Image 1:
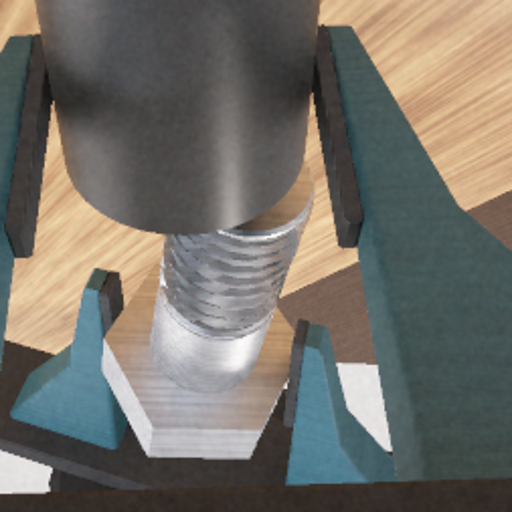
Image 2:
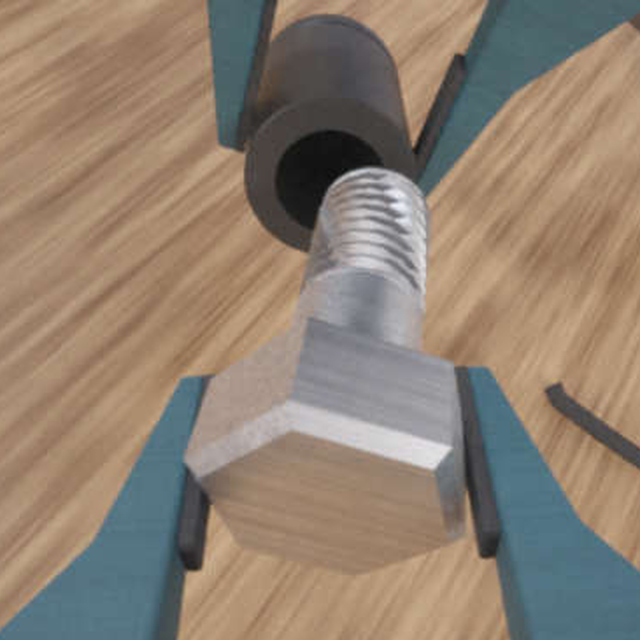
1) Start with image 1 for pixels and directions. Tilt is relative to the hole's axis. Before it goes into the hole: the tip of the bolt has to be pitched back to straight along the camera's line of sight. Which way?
Away from the lens

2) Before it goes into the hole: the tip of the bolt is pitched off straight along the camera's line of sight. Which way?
Toward the lens

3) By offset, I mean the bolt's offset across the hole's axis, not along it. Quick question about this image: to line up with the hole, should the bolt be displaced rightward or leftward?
It should be displaced leftward.

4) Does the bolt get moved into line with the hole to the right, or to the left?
left

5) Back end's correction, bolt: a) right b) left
a
